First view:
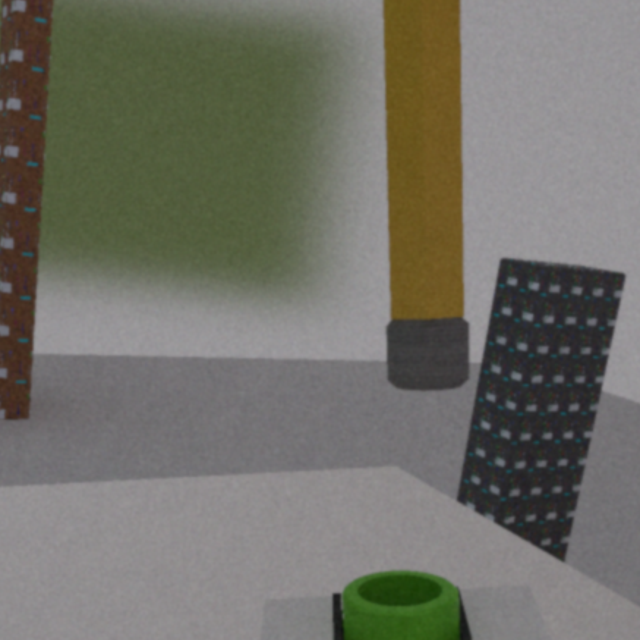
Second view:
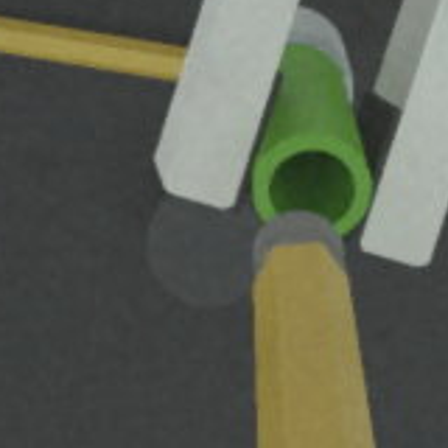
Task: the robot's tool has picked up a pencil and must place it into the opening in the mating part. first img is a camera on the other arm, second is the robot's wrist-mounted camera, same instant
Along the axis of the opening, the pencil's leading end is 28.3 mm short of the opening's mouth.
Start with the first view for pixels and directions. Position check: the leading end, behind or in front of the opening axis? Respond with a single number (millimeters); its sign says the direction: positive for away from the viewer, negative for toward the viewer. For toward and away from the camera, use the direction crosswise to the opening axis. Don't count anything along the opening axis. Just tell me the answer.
-2.2
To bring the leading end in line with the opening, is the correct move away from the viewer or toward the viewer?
away
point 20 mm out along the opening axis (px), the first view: (393, 446)
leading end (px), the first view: (428, 386)
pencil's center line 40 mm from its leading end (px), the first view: (422, 61)
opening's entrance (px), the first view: (399, 589)
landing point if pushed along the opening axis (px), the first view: (436, 595)
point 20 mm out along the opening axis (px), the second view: (323, 251)
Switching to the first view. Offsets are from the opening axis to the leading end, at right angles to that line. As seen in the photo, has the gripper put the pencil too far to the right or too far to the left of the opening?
It has put it too far to the right.
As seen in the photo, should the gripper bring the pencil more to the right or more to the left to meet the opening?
It should bring it more to the left.
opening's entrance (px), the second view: (312, 190)
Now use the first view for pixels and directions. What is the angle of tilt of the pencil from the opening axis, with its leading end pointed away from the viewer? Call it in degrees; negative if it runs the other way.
0
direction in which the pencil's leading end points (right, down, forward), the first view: [0.04, 0.99, 0.14]
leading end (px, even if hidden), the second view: (297, 248)
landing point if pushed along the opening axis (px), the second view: (285, 162)
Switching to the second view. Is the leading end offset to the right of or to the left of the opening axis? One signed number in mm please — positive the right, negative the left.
-3.0
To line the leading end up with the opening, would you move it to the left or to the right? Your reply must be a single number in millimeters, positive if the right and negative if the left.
3.0
